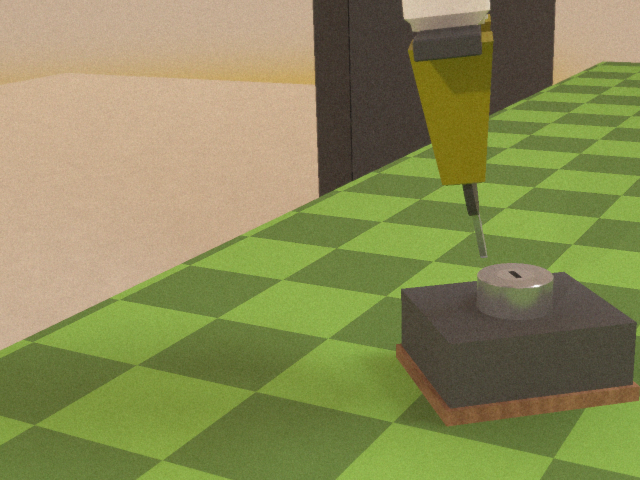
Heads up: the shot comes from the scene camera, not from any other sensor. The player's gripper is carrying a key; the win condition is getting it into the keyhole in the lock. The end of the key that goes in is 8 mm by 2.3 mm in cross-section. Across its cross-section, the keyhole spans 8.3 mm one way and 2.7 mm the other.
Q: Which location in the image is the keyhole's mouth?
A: (515, 274)
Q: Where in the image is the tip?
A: (484, 255)
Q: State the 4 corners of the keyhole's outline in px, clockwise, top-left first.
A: (507, 271), (514, 270), (522, 277), (516, 278)
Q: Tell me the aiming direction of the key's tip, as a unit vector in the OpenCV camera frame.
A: [0.25, 0.78, 0.57]
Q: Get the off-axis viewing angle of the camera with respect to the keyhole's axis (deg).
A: 71°
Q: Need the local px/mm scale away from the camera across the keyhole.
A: 0.9
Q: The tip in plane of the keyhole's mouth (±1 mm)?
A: No
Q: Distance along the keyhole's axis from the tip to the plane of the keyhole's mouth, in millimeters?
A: 9 mm
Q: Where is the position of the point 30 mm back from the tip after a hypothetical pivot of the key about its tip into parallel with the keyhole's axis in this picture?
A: (485, 178)
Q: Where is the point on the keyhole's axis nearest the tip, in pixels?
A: (515, 253)
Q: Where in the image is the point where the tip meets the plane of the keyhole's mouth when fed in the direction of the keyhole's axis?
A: (483, 277)
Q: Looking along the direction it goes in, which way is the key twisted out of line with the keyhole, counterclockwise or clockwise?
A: It's twisted 21° clockwise out of line.
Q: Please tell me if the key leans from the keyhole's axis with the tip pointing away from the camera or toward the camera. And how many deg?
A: Away, 21°
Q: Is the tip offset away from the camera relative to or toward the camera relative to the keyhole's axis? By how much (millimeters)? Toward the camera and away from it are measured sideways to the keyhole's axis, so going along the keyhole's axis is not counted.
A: Toward, 4 mm
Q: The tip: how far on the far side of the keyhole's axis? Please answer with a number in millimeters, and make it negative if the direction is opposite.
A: -4
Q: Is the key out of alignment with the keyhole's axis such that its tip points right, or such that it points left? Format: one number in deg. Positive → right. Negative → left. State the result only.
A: 9
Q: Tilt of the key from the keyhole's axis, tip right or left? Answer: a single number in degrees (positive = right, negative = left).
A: 9
